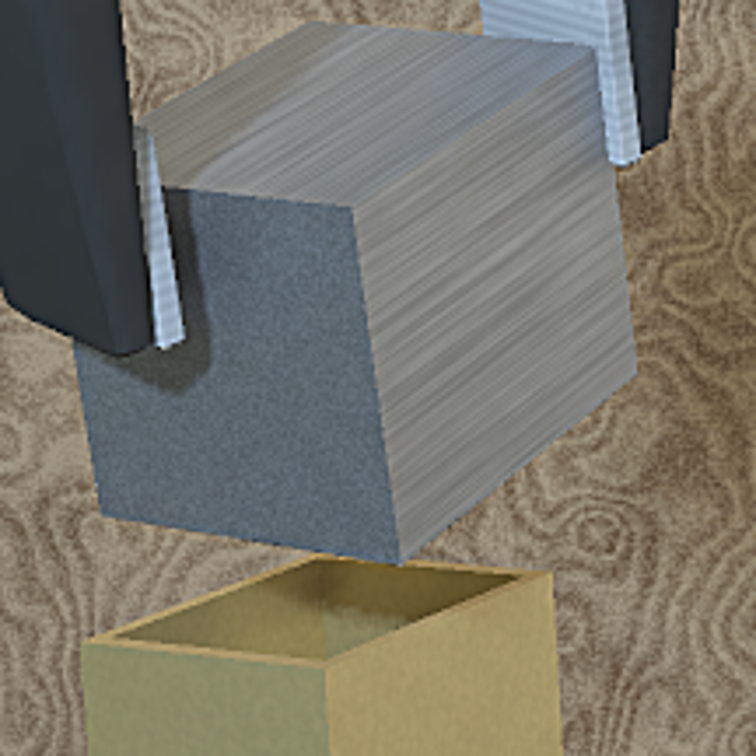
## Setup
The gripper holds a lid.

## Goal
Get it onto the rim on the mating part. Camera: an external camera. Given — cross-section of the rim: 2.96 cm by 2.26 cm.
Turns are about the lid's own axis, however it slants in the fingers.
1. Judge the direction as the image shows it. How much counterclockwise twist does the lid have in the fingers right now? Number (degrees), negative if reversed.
20

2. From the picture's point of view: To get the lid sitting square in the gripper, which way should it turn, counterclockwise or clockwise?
Clockwise
